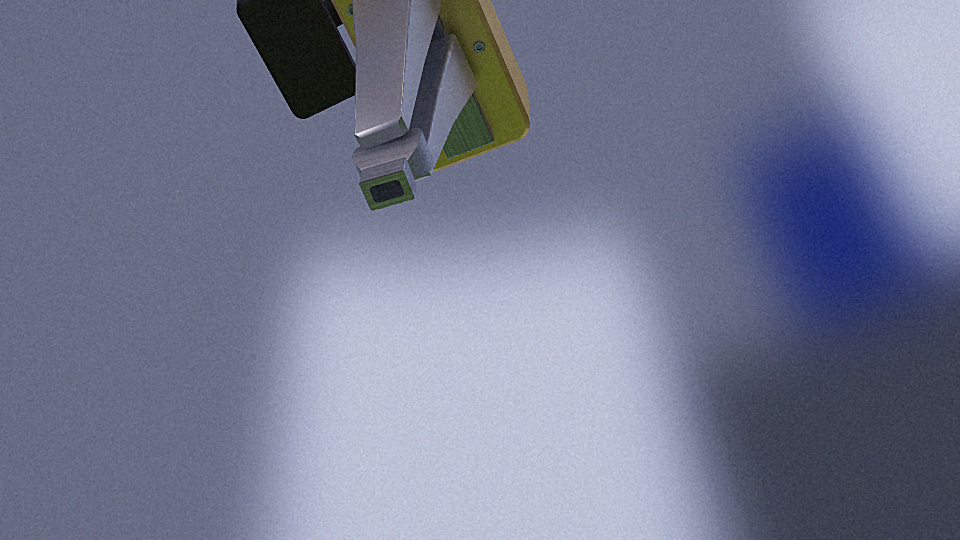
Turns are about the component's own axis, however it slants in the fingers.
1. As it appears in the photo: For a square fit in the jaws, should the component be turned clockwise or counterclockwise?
Counterclockwise
